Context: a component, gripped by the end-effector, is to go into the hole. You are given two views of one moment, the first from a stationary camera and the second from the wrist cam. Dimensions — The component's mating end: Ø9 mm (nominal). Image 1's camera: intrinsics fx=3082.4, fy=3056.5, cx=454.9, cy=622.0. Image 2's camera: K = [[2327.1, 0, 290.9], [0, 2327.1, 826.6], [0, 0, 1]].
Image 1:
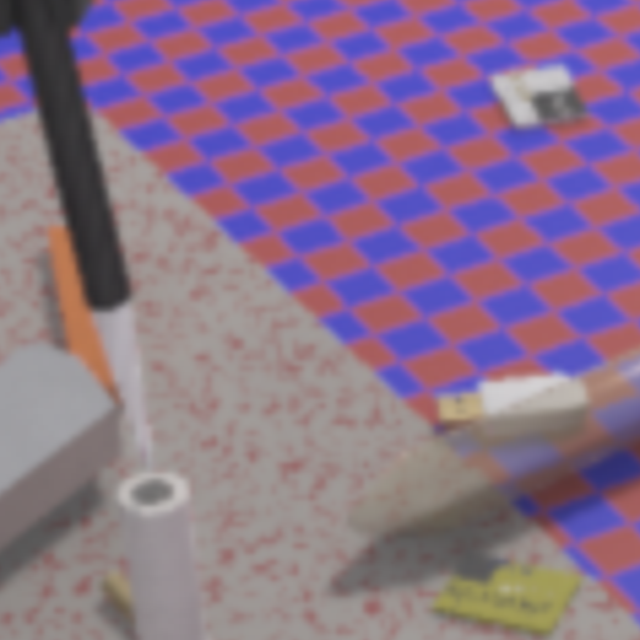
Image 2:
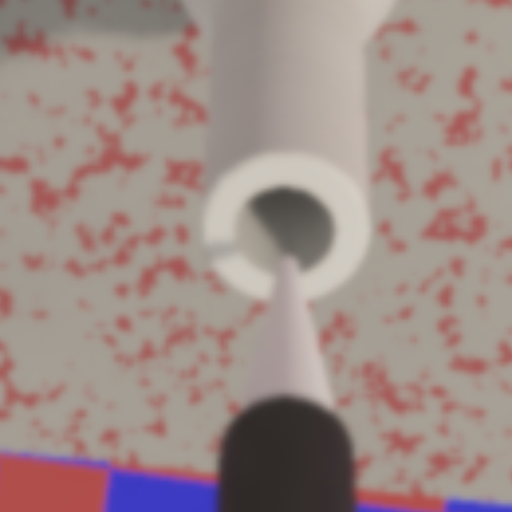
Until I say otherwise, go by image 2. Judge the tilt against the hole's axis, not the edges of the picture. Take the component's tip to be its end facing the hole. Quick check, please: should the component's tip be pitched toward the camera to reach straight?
Yes
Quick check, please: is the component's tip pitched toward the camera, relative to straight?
No
